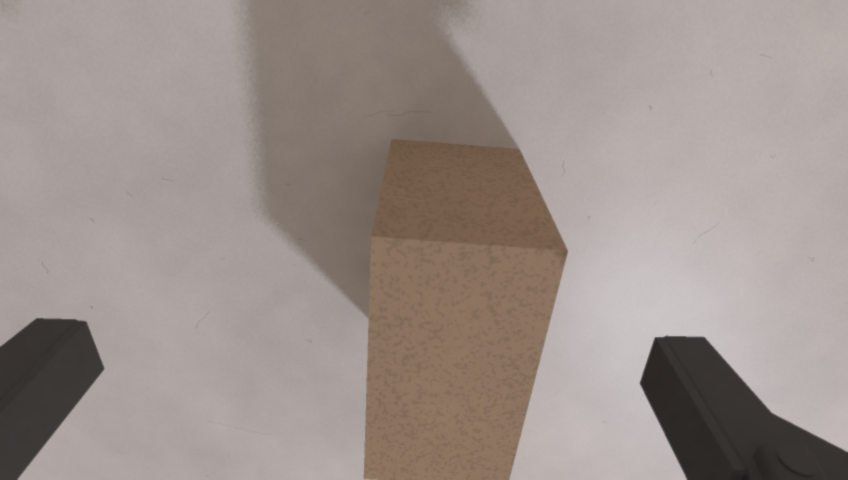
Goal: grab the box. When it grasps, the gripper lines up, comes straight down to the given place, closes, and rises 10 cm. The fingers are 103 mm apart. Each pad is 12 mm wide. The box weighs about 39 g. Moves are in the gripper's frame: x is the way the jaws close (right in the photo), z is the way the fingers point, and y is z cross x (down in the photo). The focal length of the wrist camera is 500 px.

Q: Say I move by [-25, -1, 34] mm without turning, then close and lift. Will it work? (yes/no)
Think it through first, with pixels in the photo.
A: Open fingertips: [73, 245] and [494, 257]
Their height above the table: 35 mm
Way in: a finger hits the box at [505, 335].
Answer: no

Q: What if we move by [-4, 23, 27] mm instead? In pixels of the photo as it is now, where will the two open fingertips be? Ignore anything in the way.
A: [167, 340] and [568, 352]

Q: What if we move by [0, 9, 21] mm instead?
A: [161, 310] and [602, 323]

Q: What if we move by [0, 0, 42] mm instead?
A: [190, 235] and [585, 246]

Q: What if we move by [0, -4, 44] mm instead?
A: [189, 218] and [586, 230]

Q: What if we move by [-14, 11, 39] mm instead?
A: [143, 276] and [529, 287]
